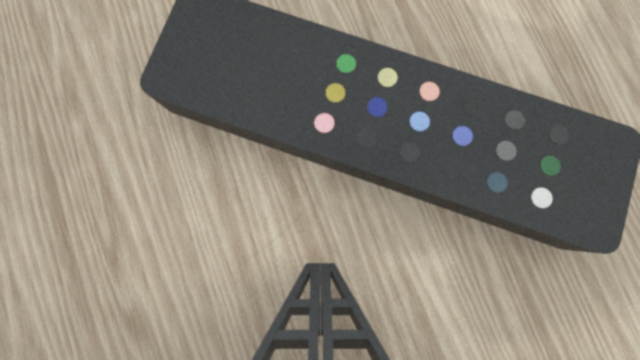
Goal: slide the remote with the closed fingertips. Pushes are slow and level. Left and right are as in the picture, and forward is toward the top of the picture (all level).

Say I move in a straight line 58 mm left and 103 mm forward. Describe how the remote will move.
It slides, and turns clockwise by about 20° (seen from above).
